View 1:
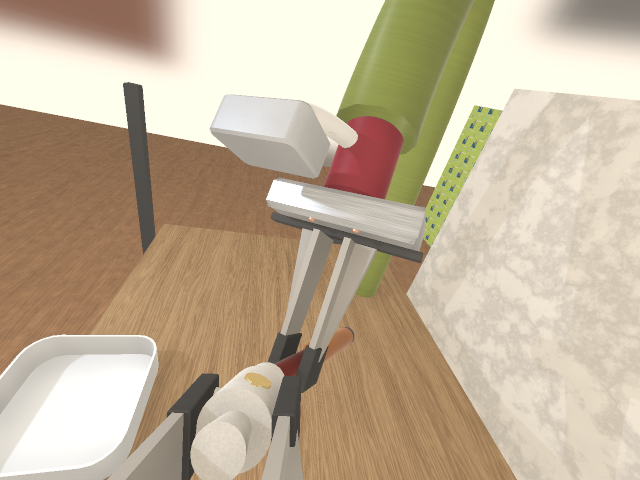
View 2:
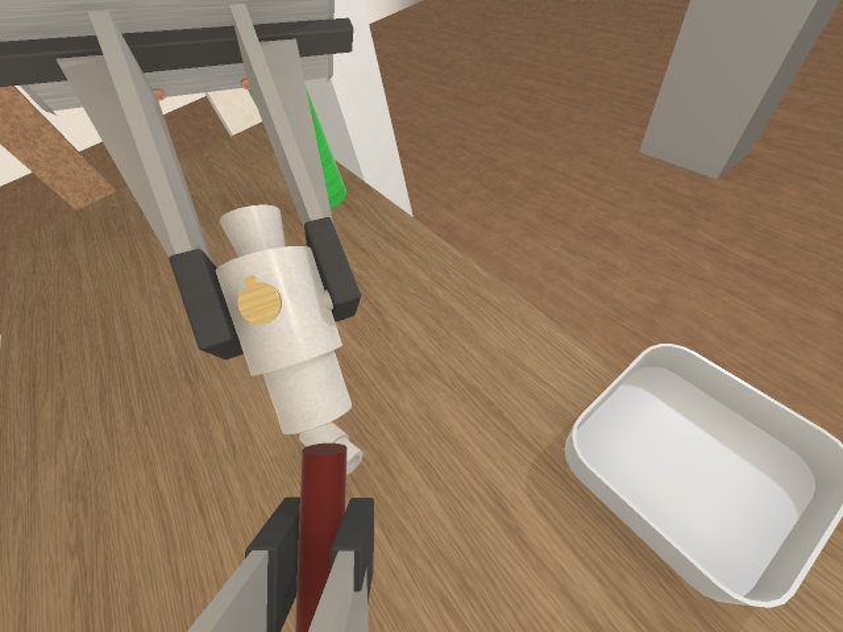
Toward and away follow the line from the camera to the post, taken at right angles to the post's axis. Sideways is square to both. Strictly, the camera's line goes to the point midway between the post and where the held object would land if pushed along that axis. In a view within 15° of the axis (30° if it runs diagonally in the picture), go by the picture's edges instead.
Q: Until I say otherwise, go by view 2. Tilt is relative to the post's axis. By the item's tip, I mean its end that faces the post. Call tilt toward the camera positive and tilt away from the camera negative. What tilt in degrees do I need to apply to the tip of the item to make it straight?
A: +3°
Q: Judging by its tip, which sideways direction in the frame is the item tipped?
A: Right
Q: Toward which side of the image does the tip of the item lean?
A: Right
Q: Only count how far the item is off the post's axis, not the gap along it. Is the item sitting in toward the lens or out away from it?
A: in
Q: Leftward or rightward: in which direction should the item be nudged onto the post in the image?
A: Rightward
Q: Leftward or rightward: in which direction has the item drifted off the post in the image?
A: Leftward
